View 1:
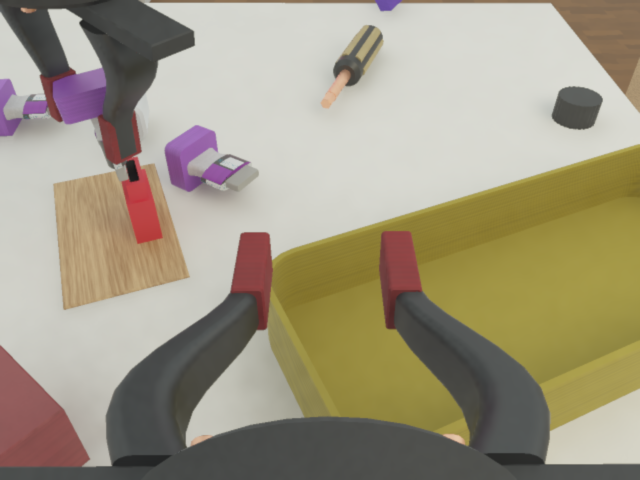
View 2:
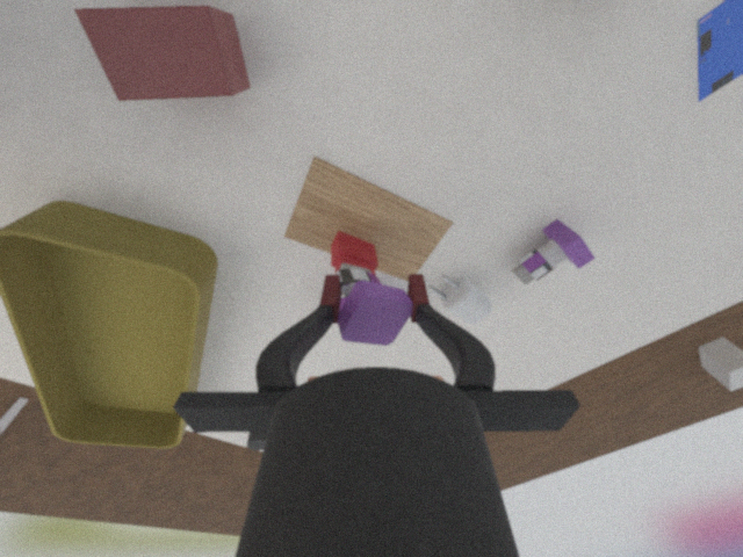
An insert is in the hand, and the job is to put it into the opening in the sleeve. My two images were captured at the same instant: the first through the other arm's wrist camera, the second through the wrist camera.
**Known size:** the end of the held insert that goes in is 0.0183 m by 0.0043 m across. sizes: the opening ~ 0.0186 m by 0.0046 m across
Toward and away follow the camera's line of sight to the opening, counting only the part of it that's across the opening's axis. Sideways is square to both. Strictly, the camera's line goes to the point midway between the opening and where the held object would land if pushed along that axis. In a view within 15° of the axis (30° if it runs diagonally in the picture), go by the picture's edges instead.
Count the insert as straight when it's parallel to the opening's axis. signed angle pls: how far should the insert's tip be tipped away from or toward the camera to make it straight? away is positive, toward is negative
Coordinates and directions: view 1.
+9°
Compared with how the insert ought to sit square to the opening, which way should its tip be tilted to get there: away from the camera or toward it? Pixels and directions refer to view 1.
Away from the camera
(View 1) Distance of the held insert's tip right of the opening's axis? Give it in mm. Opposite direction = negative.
-4
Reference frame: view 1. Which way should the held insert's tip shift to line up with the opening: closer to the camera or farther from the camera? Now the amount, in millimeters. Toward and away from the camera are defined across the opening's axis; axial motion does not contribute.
3 mm farther
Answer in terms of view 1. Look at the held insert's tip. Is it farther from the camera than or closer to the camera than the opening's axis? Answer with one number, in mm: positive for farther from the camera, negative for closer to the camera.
-3
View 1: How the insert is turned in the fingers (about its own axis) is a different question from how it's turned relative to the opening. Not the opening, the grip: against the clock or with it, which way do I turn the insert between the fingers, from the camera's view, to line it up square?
against
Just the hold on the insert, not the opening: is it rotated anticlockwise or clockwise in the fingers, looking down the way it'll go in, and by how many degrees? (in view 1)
Clockwise, 27°
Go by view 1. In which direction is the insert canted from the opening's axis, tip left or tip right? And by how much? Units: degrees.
5° right
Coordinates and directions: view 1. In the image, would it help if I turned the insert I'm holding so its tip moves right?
No
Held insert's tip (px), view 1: (122, 172)
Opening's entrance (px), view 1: (132, 170)
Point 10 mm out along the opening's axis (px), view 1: (127, 152)
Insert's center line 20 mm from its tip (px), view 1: (106, 133)
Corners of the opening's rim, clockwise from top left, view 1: (124, 161), (134, 159), (140, 180), (129, 182)
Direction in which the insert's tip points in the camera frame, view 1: [0.15, 0.81, 0.57]
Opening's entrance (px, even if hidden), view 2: (355, 274)
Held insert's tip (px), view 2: (355, 269)
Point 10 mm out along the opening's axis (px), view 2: (356, 285)
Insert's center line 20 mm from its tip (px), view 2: (364, 290)
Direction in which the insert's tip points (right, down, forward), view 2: [-0.28, -0.58, 0.76]
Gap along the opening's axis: 2 mm
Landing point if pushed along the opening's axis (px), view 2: (354, 267)
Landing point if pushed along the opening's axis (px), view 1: (123, 175)
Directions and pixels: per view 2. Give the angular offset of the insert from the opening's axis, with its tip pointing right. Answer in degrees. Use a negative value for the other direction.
-11
